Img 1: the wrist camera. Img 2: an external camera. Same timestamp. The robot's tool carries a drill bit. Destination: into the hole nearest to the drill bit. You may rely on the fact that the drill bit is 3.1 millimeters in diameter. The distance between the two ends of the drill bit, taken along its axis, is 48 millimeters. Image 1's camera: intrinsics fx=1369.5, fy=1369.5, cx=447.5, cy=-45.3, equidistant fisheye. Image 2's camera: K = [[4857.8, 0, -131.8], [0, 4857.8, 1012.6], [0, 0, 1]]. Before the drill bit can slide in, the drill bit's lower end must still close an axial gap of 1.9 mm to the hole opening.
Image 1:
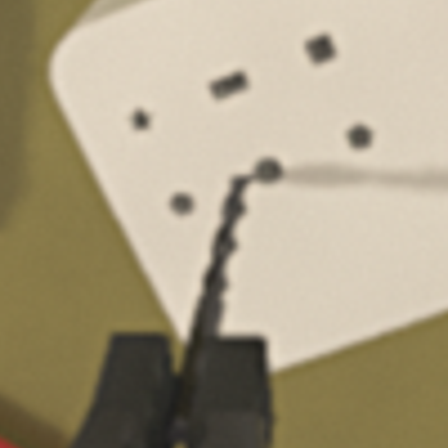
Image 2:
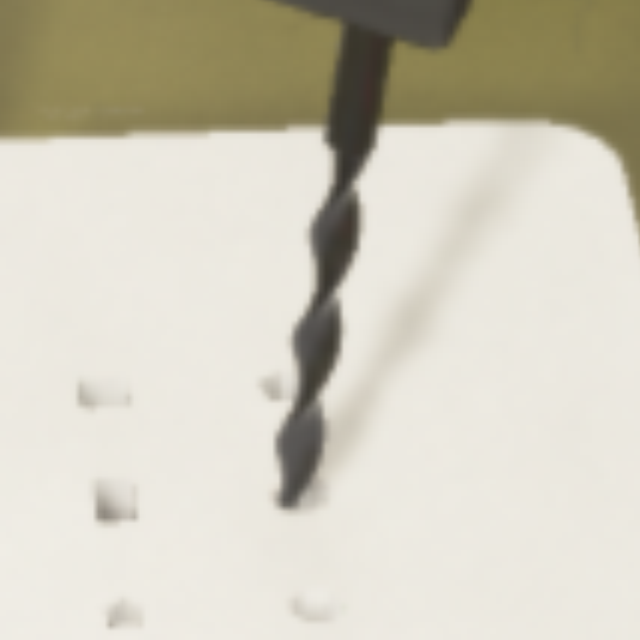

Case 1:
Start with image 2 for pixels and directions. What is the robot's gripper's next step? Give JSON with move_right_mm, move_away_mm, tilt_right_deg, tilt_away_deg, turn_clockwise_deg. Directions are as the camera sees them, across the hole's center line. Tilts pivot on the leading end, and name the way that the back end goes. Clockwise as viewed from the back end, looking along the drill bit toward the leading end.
{"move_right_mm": 0.6, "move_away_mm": 3.1, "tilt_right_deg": -6, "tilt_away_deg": 2, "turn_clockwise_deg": 0}
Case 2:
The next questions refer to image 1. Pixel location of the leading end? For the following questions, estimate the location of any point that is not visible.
(242, 179)
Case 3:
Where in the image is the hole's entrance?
(269, 171)
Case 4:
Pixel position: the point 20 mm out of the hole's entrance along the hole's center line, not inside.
(251, 241)
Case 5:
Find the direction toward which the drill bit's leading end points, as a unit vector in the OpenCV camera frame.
[-0.01, -0.33, 0.94]
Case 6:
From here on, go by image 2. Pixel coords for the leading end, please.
(289, 496)
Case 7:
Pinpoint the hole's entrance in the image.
(300, 493)
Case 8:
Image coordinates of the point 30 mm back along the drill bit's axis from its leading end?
(358, 90)
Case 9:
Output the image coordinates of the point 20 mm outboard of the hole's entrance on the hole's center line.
(309, 221)
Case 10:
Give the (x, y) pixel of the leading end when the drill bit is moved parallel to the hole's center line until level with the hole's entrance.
(289, 521)
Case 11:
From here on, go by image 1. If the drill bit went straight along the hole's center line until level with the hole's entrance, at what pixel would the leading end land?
(244, 173)
